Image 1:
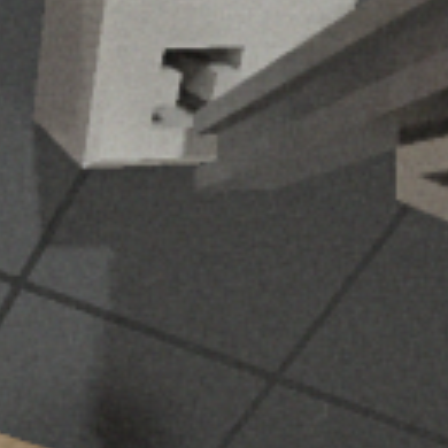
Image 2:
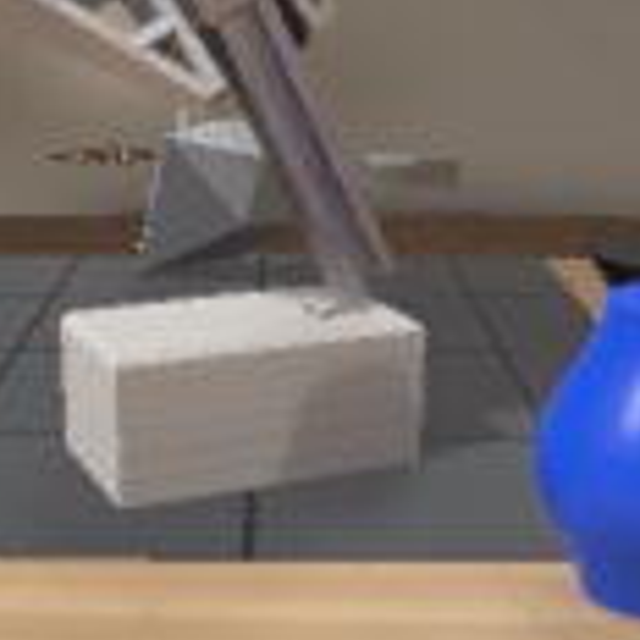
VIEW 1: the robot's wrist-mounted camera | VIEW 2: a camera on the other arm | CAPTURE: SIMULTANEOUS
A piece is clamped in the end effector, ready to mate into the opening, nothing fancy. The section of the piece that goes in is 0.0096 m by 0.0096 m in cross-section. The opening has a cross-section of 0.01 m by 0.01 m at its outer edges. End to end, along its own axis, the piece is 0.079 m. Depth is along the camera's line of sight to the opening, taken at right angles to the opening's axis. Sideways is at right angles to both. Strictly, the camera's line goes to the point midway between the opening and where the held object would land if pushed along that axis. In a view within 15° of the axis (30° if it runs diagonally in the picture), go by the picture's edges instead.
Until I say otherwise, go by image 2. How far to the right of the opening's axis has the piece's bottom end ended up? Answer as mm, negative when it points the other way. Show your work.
Leading end at [361, 277], opening at [336, 310]
Gap along the axis ≈ 4.3 mm
Pushed straight in, it lands at [361, 301]
Its miss has a component of 24.9 px right
Scale that way ≈ 5.83 px/mm
Offset = 24.9 / 5.83 = 4.3 mm
So: 4.3
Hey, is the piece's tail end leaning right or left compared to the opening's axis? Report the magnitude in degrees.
22 deg left
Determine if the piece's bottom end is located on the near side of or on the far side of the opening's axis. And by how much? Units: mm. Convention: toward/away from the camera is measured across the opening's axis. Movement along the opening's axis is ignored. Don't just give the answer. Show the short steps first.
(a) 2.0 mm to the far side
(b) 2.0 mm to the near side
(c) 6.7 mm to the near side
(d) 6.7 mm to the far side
Image 2: leading end at [361, 277], opening at [336, 310]
Image 1: leading end at [232, 151], opening at [196, 88]
Let g be the gap along the axis, d the offset away from image 2's camera, and s the offset to the right in image 2
s ≈ 4.3 mm
In image 2 it looks 5.8 mm out along the axis: 0.97 g + 0.25 d = 5.8
In image 1 it looks 8.0 mm out along the axis: 0.49 g + 0.87 d + 0.02 s = 8.0
Solving: g = 4.3 mm, d = 6.7 mm
So: d
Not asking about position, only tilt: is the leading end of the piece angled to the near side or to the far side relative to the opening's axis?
far side
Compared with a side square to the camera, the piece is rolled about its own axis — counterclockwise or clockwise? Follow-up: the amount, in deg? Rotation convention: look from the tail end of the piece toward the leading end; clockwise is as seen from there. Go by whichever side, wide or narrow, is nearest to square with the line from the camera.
Can't tell exactly from this view: somewhere between 6 deg counterclockwise and 52 deg counterclockwise. A closer look or another angle would help.
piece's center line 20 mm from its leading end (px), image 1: [312, 113]
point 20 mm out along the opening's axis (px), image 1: [280, 136]
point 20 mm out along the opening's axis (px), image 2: [337, 193]
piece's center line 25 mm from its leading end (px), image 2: [305, 158]
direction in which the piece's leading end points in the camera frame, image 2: [0.44, 0.72, 0.54]
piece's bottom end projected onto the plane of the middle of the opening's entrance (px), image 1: [216, 141]
